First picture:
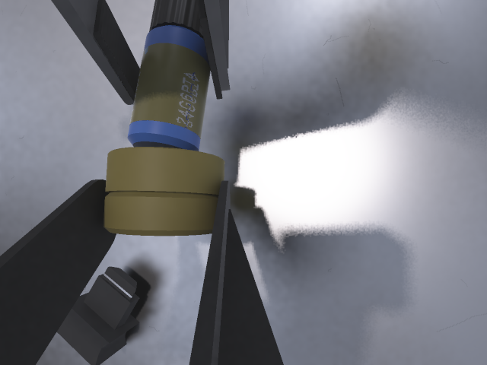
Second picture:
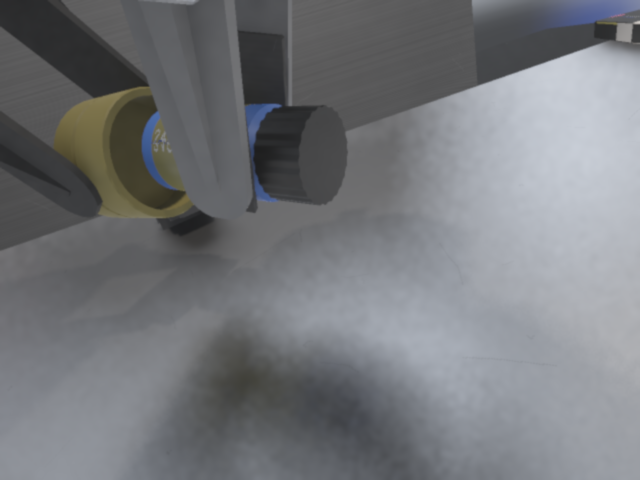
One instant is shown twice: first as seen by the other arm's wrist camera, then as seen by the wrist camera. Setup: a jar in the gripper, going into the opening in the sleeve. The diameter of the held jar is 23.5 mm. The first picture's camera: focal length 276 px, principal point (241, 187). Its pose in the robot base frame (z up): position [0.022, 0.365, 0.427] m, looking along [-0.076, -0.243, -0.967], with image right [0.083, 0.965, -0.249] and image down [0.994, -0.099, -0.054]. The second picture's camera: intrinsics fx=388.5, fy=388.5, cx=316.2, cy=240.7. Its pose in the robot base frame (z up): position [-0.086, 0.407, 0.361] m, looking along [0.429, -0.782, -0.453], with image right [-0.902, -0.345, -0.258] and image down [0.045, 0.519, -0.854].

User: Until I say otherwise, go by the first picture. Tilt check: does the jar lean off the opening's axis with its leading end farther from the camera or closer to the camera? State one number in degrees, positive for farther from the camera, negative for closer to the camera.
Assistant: -3
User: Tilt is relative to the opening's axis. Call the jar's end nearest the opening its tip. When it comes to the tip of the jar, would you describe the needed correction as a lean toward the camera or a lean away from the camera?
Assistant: Away
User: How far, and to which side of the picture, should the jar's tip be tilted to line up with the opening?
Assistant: 6° to the right
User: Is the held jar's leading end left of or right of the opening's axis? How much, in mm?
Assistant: Left, 2 mm
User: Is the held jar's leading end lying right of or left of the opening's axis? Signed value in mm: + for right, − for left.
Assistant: -2
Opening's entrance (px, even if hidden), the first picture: (169, 158)
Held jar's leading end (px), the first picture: (163, 151)
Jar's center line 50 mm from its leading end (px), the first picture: (185, 19)
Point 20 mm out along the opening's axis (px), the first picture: (171, 101)
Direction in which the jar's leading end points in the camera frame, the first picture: [-0.11, 0.98, -0.15]
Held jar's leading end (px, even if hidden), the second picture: (173, 149)
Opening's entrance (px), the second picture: (162, 154)
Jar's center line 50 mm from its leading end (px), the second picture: (319, 156)
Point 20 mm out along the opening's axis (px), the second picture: (212, 148)
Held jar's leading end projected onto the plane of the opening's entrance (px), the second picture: (167, 149)
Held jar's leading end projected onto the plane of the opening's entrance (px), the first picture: (162, 158)
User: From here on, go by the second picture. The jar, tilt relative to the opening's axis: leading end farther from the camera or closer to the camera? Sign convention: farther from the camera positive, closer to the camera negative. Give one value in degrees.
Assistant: +2
